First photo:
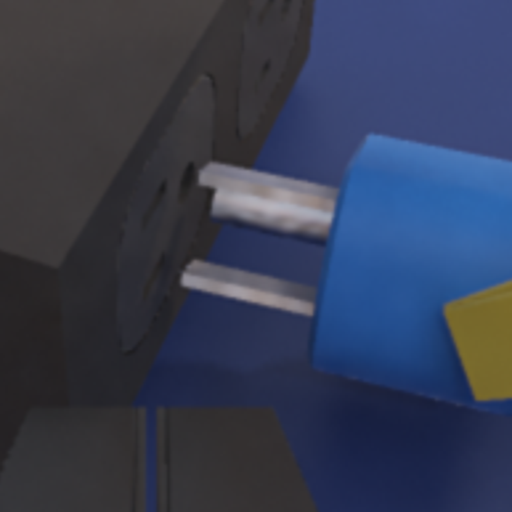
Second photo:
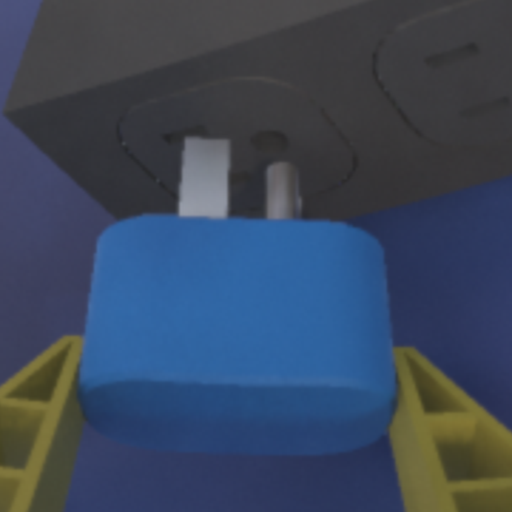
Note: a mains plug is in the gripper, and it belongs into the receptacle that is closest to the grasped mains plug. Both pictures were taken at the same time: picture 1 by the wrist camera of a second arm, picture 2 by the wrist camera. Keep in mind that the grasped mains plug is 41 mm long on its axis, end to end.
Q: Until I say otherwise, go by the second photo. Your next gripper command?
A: Swing the mains plug's rear end 4 degrees left and 3 degrees farther from the camera, pivoting on its tip. Roll it 31 degrees counterclockwise, as seen from its rear end. Shift the mains plug 1.2 mm left and 1.0 mm farther from the camera. Then guide it straight in.
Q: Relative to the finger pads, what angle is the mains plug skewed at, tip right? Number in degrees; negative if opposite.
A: 0
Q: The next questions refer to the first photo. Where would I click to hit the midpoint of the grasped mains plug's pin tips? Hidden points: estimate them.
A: (202,213)
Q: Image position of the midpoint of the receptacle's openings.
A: (169,213)
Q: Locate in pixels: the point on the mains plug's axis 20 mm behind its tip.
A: (360,247)
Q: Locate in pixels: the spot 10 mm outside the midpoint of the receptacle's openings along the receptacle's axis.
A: (244,235)
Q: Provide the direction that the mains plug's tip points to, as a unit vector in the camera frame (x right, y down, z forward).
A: [-0.96, -0.20, 0.22]
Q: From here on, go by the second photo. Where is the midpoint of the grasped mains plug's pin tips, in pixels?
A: (242,168)
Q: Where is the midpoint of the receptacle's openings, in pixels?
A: (236,150)
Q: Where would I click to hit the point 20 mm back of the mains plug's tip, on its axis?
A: (239,282)
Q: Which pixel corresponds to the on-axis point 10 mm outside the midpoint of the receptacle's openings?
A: (229,204)
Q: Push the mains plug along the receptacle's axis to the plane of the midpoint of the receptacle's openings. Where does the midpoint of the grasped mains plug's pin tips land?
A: (245,148)
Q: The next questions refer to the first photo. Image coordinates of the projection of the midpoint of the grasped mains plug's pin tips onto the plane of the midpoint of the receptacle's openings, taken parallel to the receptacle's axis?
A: (174,204)
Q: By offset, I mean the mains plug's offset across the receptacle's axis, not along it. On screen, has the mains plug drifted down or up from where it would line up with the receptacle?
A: Up
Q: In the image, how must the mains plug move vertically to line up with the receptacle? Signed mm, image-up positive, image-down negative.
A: -1.2 mm
